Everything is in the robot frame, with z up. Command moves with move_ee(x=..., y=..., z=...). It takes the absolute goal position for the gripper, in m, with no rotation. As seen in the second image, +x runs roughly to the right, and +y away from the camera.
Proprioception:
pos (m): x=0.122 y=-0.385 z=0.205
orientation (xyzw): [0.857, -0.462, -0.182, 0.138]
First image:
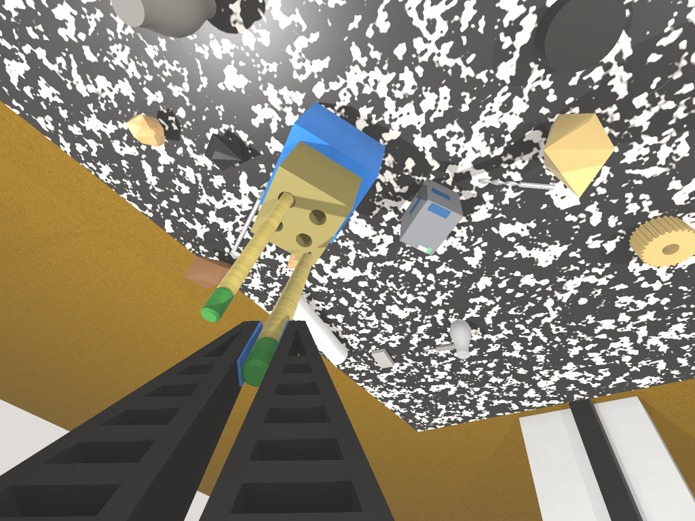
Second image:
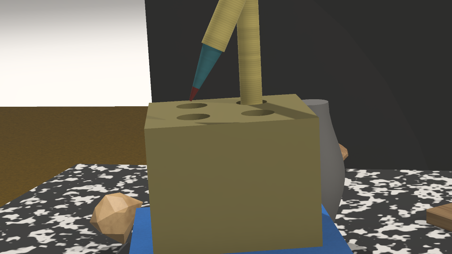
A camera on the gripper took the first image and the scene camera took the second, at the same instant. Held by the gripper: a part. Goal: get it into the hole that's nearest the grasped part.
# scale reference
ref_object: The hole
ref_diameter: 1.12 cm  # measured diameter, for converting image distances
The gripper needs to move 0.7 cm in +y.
move_ee(x=0.122, y=-0.378, z=0.205)
